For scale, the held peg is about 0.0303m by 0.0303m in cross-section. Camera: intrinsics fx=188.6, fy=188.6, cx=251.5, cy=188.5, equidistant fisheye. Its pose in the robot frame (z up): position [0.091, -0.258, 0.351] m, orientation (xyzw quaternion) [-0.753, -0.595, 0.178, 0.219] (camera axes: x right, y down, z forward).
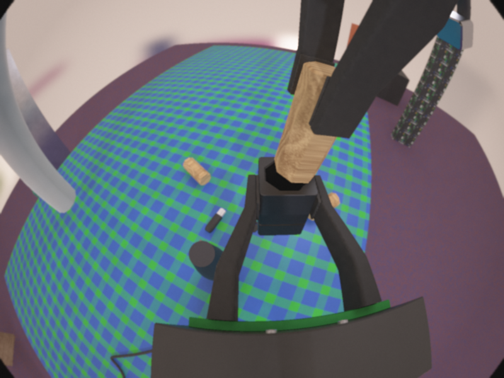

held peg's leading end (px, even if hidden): [294, 167]
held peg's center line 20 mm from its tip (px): [303, 147]
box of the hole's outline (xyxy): [265, 160, 308, 189]
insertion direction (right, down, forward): [0.00, 0.67, 0.74]
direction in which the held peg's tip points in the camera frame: [-0.14, 0.58, 0.81]
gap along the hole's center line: 3.7 mm
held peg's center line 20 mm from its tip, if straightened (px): [299, 144]
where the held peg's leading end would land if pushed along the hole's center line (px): [294, 170]
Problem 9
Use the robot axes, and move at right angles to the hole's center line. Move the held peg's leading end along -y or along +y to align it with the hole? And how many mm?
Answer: 6.8 mm -y
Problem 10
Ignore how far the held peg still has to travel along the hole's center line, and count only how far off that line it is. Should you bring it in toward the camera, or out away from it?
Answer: In toward the camera
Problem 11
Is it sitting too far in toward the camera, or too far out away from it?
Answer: Too far out away from it
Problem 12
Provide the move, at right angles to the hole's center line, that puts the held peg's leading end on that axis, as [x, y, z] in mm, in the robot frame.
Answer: [1.8, -6.8, 0.6]
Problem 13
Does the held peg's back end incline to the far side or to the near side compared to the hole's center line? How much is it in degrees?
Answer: 4 degrees to the near side
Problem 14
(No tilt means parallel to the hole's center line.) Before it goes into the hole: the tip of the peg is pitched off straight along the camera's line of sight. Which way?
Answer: Away from the lens
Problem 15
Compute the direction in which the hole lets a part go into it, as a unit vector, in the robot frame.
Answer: [0.15, -0.04, -0.99]
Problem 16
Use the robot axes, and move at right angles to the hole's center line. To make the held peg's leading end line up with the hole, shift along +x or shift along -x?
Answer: +x
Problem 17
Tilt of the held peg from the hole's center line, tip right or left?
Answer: left
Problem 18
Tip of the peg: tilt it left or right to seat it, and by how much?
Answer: Right by 9°
